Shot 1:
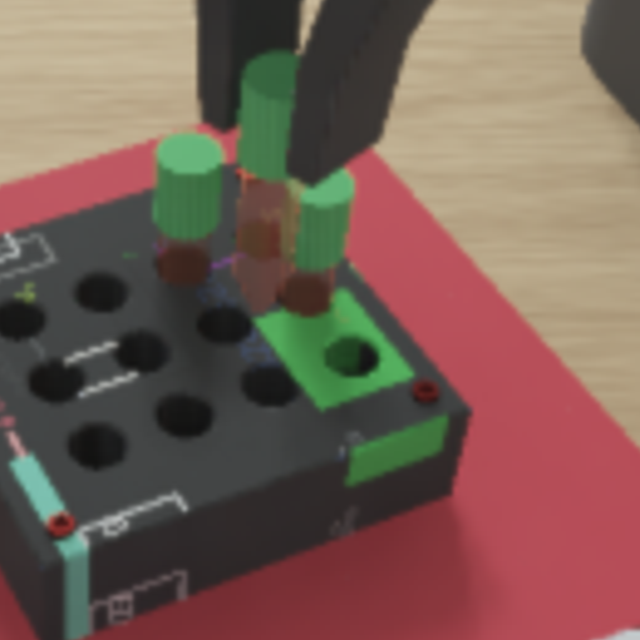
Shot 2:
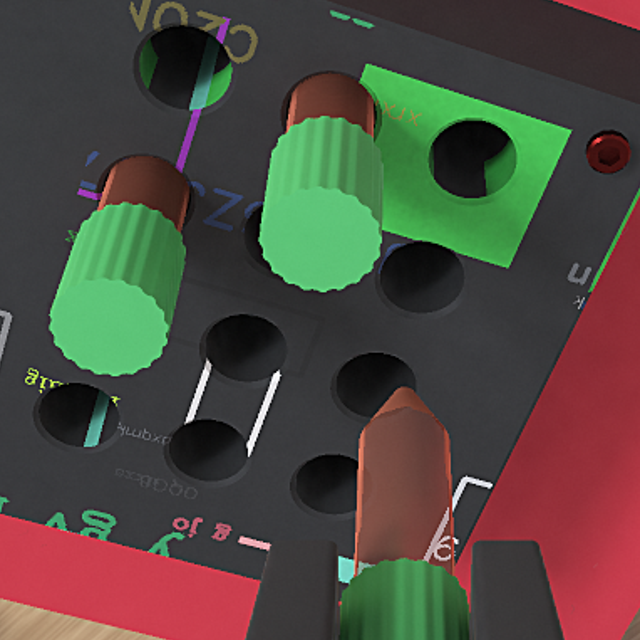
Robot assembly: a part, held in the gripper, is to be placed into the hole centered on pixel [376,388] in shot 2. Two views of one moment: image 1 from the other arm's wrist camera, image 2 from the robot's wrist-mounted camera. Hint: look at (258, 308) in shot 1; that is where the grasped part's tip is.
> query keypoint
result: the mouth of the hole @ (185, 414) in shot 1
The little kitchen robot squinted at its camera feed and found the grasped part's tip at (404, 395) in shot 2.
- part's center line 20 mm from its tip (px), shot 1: (269, 206)
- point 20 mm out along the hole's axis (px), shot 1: (191, 322)
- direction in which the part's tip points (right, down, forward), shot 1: [-0.01, 0.65, 0.76]
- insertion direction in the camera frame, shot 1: [-0.01, 0.65, 0.76]
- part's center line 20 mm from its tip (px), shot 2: (404, 532)
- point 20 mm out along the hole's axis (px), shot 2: (372, 507)
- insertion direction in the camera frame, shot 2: [-0.01, -0.53, 0.85]
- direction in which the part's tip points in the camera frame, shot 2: [-0.01, -0.53, 0.85]
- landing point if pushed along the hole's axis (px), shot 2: (404, 301)
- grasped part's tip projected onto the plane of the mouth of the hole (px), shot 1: (250, 386)
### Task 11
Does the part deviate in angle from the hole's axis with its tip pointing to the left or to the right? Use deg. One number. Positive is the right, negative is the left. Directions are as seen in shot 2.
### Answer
0.0
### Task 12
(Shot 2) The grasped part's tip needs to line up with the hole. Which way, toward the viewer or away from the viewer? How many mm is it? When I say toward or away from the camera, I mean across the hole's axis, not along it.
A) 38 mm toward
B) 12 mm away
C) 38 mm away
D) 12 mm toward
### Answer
B
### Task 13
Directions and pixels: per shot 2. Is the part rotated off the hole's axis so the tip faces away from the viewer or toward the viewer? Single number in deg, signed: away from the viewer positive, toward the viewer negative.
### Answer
0.0
